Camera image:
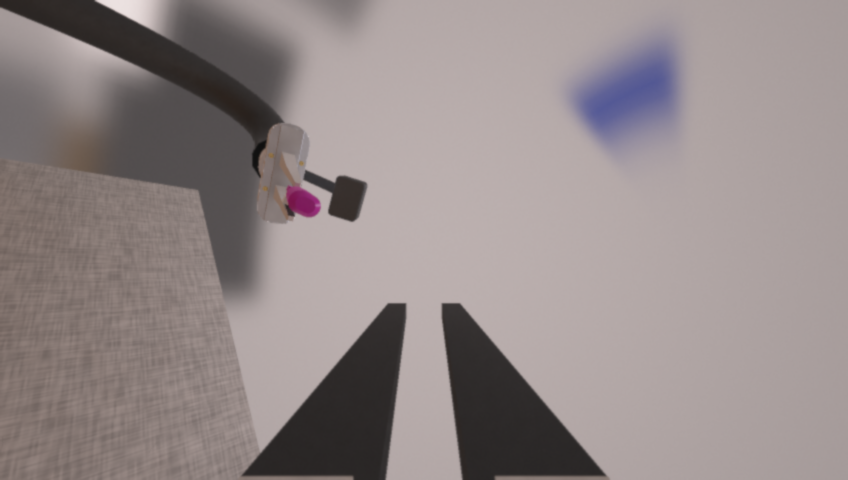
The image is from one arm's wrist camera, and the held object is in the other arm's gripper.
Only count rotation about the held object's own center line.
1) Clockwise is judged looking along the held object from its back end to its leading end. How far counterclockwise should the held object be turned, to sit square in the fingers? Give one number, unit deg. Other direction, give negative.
-15
